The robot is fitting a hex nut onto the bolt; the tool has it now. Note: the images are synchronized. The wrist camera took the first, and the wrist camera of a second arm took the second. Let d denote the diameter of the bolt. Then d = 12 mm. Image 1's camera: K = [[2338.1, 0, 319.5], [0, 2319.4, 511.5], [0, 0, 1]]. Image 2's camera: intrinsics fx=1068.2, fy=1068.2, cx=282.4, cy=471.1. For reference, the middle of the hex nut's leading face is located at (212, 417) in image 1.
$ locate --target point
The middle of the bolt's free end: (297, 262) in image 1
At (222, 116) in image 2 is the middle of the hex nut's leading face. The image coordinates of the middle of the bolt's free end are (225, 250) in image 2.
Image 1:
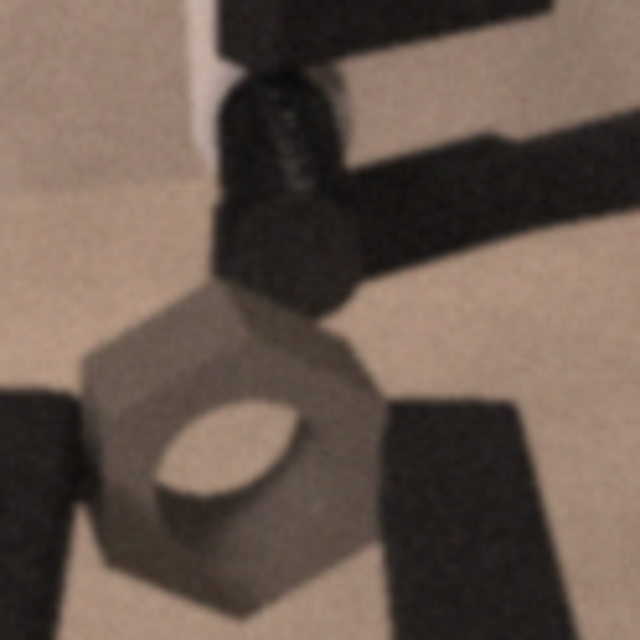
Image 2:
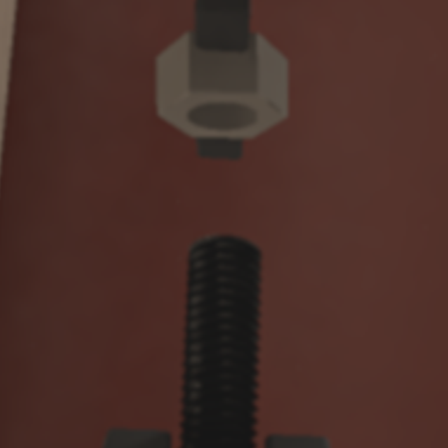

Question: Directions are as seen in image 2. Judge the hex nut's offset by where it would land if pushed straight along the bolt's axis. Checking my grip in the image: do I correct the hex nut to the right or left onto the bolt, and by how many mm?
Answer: Right, 1 mm
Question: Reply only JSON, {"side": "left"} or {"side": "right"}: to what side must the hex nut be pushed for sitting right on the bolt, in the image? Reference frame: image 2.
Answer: {"side": "right"}
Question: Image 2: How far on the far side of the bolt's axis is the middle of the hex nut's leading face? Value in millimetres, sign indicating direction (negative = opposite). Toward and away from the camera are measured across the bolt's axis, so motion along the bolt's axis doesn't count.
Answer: 8
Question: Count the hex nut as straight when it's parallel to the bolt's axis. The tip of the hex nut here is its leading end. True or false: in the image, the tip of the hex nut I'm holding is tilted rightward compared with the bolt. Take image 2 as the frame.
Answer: True
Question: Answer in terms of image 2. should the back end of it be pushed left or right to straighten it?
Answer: right
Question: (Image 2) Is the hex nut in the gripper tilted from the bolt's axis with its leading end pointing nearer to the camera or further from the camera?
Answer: Further
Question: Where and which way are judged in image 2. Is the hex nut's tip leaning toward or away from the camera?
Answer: It's leaning away from the camera.
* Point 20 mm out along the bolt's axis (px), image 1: (312, 355)
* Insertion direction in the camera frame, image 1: [-0.07, -0.45, 0.89]
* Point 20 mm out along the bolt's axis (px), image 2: (229, 137)
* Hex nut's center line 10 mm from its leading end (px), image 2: (222, 59)
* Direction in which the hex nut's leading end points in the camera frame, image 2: [0.01, 1.00, -0.06]
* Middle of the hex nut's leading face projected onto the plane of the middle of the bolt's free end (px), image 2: (217, 271)
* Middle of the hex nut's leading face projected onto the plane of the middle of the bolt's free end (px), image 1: (204, 274)
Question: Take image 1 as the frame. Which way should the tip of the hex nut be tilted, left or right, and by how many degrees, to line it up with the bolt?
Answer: Right, 11 degrees
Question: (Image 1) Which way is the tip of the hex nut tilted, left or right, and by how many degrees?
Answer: Left, 11 degrees
